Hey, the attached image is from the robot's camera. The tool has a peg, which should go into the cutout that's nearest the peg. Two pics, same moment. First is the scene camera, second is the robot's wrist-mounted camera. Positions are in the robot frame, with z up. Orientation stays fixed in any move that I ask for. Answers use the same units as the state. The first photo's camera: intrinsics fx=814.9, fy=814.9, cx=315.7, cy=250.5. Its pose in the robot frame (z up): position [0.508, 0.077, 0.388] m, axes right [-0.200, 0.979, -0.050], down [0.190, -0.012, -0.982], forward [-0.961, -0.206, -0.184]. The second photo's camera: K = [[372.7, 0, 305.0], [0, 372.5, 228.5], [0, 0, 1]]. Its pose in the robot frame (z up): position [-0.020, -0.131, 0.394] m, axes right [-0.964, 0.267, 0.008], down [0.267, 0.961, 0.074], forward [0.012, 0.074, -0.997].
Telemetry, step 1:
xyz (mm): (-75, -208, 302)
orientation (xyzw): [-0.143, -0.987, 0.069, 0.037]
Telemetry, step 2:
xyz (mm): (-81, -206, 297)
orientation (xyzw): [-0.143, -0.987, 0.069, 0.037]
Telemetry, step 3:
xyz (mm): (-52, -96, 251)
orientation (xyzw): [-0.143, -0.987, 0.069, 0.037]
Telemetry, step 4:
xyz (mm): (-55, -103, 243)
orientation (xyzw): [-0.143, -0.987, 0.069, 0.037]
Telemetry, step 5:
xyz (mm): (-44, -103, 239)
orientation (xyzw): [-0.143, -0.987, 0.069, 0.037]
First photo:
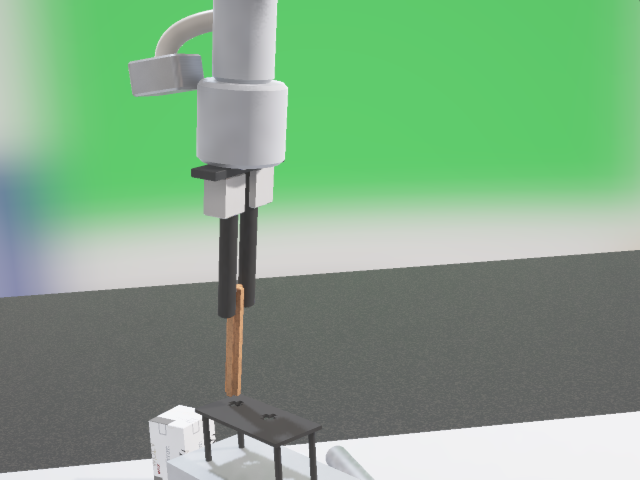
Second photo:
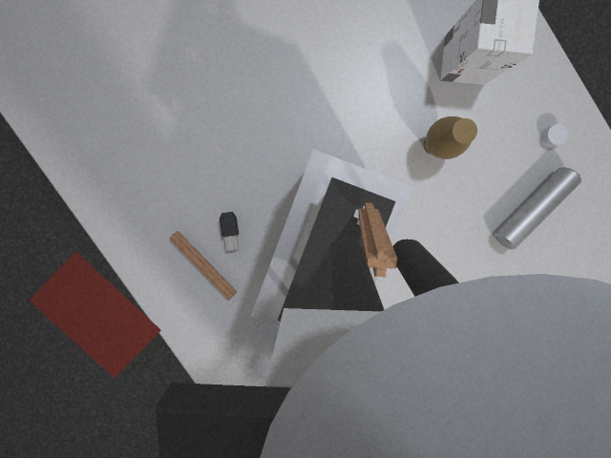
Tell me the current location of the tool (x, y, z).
(-44, -103, 239)

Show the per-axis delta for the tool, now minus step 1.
(31, 105, -63)

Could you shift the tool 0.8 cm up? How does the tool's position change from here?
(0, 0, 8)
